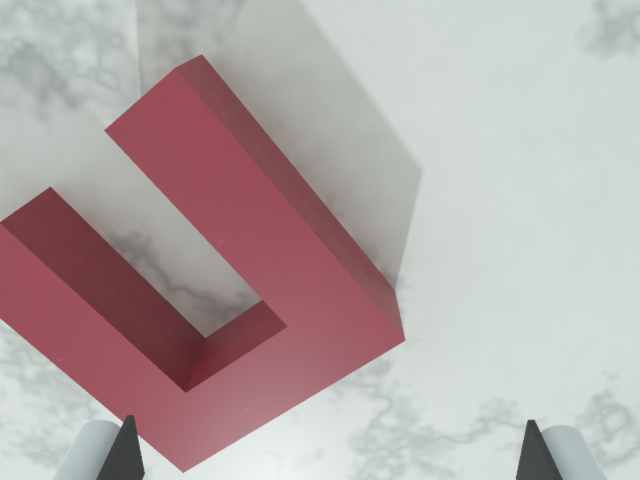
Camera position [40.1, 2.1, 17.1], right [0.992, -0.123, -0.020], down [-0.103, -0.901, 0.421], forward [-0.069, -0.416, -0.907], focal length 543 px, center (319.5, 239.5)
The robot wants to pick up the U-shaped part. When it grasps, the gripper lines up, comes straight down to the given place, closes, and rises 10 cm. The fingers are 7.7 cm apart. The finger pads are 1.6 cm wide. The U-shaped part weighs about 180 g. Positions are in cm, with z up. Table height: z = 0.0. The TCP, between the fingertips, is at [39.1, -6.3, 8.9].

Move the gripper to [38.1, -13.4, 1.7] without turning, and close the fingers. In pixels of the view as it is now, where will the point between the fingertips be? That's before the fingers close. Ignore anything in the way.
[325, 442]

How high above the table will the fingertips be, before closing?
1.7 cm

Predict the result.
A finger hits the U-shaped part on the way in.

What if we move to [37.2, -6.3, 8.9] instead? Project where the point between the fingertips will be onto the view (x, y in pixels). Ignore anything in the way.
[238, 453]

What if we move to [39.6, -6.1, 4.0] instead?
[344, 305]
